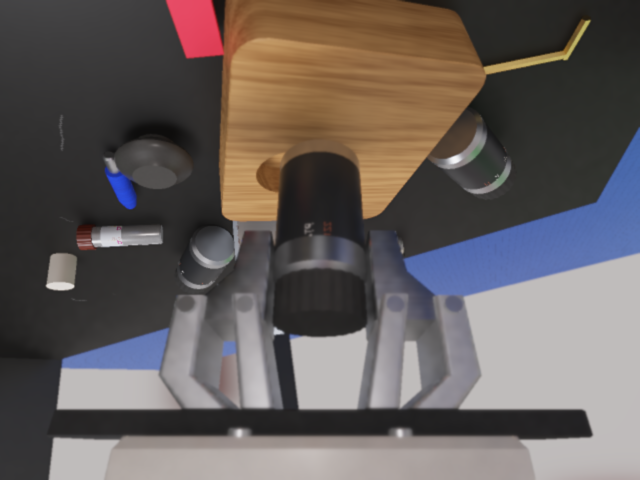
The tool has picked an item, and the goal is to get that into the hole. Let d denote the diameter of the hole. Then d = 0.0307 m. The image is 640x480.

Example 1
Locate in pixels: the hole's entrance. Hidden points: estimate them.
[292, 173]
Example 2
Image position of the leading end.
[319, 163]
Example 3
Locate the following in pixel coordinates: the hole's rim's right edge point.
[327, 167]
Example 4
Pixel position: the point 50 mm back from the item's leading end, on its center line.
[319, 290]
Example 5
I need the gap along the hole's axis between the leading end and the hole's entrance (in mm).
10.9 mm
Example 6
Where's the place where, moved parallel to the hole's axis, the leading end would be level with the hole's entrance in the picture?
[315, 140]
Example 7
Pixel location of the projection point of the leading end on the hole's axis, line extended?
[295, 195]
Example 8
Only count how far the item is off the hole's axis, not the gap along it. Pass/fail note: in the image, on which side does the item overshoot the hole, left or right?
Right
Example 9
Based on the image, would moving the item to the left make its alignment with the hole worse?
No
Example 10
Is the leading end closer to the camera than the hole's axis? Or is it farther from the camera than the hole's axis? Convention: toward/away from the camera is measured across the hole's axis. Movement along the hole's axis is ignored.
Closer
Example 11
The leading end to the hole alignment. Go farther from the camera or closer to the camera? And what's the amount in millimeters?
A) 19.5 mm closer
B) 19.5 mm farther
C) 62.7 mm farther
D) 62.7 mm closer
B
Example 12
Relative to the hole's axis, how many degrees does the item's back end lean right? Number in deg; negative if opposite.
-9
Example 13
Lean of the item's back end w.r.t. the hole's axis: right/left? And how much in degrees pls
Left, 9°
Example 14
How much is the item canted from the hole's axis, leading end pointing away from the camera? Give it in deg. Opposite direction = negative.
6
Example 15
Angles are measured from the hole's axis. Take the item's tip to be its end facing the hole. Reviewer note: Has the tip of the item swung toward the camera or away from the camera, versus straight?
The tip has swung 6° away from the camera.
